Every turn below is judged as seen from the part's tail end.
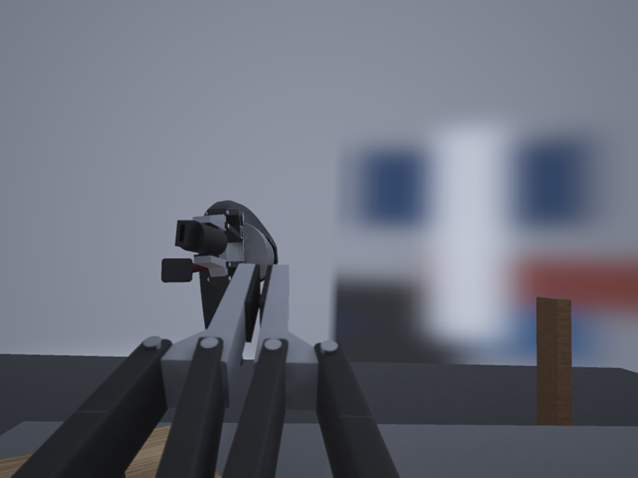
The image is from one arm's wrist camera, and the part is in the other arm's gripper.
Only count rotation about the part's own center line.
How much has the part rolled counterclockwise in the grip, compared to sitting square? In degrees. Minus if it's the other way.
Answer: 7
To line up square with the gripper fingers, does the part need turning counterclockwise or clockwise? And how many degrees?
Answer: 7° clockwise
